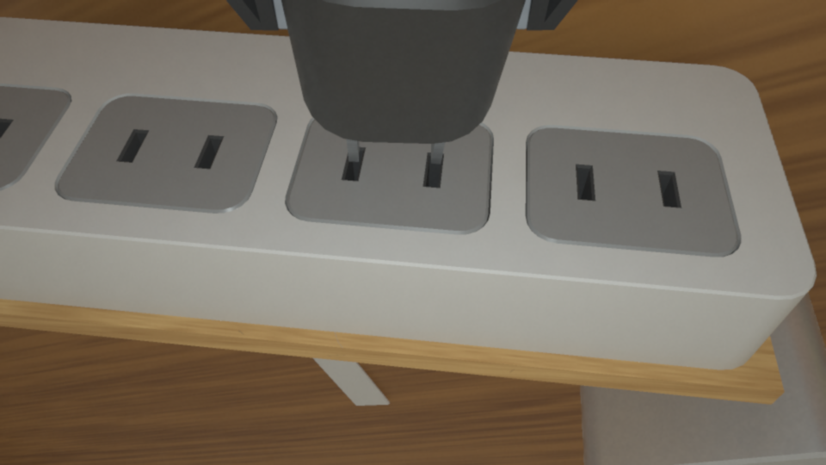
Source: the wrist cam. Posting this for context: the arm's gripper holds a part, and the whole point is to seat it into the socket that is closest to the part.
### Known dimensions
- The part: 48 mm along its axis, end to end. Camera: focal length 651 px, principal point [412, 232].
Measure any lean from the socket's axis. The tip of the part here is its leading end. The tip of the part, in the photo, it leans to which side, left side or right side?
left
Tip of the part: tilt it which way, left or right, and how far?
2° to the right
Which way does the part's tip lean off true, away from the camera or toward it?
Away
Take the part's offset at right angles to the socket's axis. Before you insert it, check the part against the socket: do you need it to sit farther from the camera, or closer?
Closer
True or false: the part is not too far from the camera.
False
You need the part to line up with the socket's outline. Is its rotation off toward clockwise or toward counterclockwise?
It's off toward counterclockwise.
